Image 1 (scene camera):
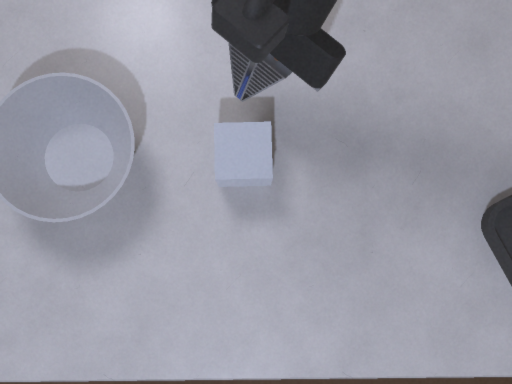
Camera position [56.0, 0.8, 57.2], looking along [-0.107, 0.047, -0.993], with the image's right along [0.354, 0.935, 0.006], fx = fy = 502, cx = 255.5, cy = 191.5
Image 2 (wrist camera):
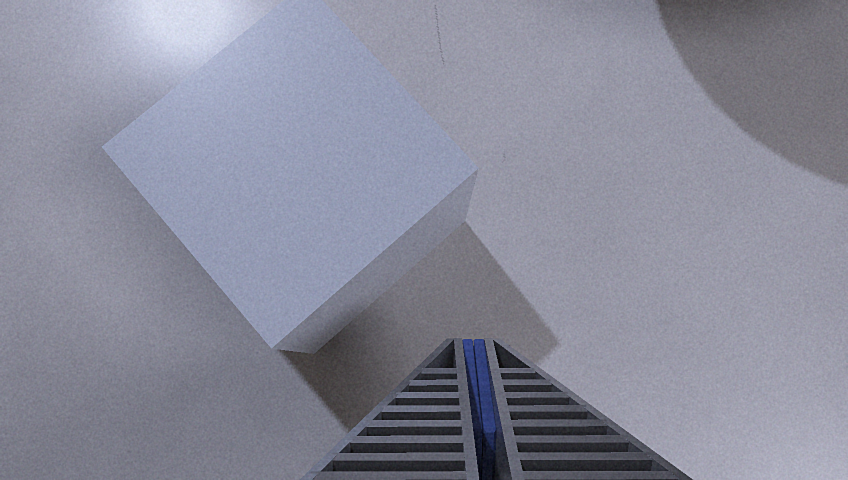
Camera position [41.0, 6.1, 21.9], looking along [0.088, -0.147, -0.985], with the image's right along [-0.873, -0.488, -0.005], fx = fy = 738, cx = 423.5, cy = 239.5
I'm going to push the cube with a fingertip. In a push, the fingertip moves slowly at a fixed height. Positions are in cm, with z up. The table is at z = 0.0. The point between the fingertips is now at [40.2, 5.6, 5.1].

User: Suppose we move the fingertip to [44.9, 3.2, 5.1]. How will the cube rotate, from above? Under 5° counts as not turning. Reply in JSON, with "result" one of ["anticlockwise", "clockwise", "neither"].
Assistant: {"result": "anticlockwise"}
